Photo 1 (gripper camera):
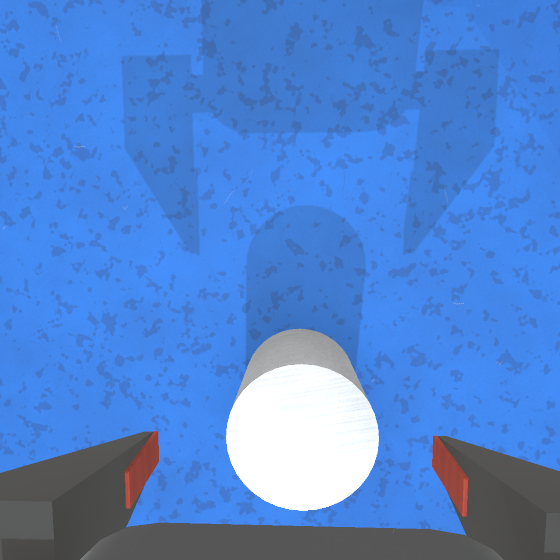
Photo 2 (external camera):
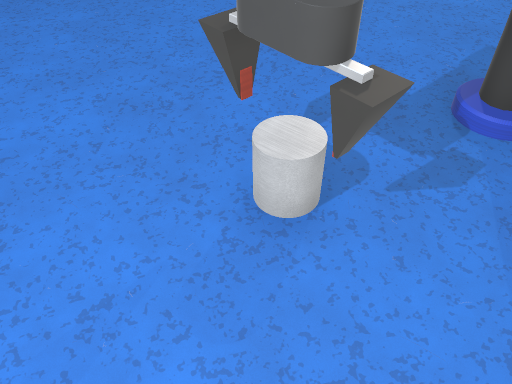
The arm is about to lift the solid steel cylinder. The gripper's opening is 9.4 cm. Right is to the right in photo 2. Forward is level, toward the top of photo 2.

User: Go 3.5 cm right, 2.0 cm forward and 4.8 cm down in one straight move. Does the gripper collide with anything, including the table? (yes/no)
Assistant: no
